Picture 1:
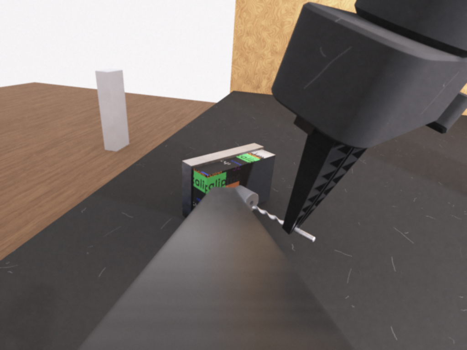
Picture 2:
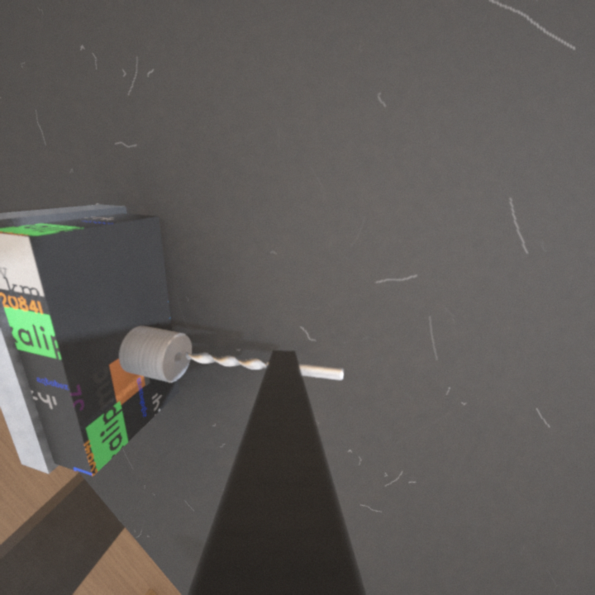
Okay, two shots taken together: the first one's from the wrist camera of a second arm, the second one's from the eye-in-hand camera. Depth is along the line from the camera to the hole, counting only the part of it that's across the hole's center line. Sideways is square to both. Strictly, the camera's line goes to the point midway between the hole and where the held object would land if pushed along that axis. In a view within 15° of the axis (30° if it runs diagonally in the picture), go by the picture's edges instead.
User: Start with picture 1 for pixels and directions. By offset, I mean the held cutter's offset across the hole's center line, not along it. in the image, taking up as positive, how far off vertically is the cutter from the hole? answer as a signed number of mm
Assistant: -1.9 mm

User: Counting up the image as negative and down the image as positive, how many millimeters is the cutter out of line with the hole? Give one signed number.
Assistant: +1.9 mm

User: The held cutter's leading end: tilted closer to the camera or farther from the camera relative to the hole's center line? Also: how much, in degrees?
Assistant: 4.3° closer

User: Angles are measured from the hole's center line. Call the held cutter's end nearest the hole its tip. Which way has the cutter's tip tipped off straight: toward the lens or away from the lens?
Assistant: Toward the lens, by 4.3°.

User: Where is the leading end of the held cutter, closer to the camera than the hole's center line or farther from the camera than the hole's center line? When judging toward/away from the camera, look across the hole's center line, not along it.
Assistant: farther

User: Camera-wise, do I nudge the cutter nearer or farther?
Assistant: nearer

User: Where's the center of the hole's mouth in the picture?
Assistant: (251, 203)

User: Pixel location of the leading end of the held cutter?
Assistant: (253, 206)

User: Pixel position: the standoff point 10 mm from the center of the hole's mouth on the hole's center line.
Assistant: (260, 208)

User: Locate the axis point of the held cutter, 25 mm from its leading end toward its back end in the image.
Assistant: (277, 219)

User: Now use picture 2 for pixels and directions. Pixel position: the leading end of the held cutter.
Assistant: (187, 355)

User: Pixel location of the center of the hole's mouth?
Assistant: (178, 357)

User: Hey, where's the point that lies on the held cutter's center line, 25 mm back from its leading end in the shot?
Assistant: (250, 363)

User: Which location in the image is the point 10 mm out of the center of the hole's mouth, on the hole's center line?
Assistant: (202, 362)

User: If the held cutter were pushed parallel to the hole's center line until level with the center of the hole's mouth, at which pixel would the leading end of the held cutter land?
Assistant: (182, 354)

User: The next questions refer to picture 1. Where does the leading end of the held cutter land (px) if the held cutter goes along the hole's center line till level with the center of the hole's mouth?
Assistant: (251, 205)

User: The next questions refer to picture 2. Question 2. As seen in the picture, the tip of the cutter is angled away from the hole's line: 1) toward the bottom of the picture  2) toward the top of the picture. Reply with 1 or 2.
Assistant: 1

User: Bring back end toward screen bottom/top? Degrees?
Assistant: Toward screen bottom, 4.3°
